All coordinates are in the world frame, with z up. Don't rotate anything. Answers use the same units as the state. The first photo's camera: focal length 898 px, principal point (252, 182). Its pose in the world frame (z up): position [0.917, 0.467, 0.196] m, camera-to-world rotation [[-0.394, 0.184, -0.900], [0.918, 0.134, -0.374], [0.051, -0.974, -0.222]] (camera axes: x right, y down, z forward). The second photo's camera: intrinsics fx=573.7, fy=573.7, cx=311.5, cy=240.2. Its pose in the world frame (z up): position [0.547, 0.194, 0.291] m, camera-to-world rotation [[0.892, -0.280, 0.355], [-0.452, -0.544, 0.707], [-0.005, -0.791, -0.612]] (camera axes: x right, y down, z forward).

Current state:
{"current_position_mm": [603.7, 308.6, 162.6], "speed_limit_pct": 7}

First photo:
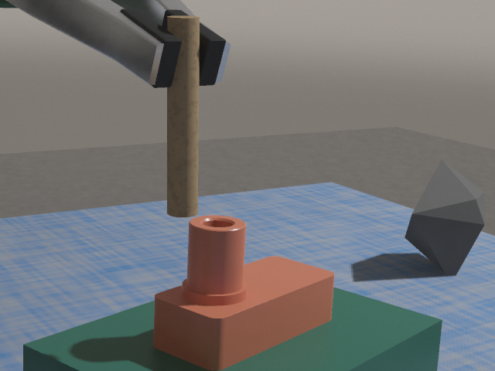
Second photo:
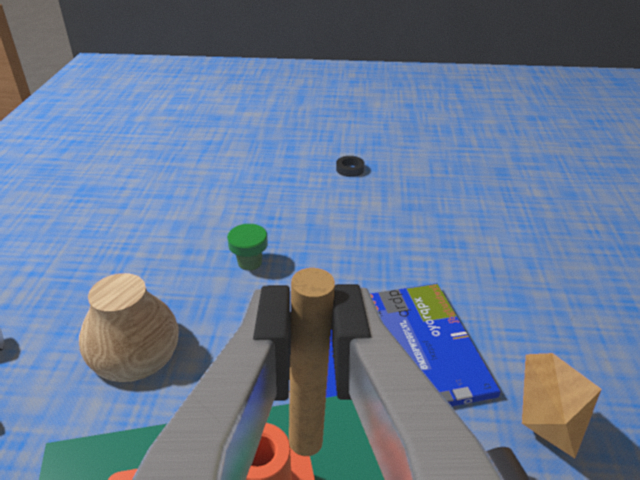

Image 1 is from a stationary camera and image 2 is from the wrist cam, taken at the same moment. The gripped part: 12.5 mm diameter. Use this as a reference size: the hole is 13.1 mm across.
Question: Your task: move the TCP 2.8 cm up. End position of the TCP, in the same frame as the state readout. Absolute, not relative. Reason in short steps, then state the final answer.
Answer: Now at [603.7, 308.6, 162.6]
Move by [0.0, 0.0, 28.0]
x: 603.7 + 0.0 = 603.7
y: 308.6 + 0.0 = 308.6
z: 162.6 + 28.0 = 190.6
=> [603.7, 308.6, 190.6]
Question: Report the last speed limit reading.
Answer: 7%
